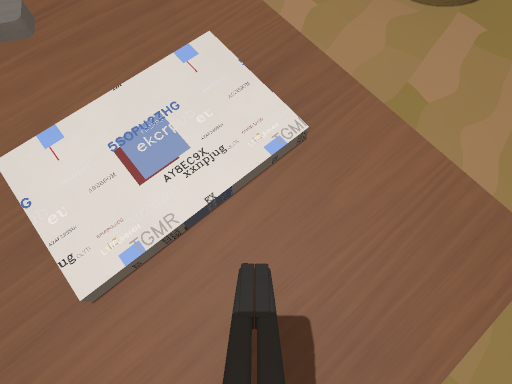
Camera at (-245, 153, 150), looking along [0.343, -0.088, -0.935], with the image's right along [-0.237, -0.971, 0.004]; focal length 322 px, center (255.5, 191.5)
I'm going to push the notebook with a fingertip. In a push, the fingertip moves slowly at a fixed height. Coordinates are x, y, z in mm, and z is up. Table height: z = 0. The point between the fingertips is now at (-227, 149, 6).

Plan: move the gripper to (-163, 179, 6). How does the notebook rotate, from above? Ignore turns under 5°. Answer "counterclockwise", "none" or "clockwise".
none

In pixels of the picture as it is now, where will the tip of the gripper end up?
(165, 156)

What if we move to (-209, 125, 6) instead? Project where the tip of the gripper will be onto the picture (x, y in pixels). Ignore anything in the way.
(295, 218)

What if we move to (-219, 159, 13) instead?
(226, 254)
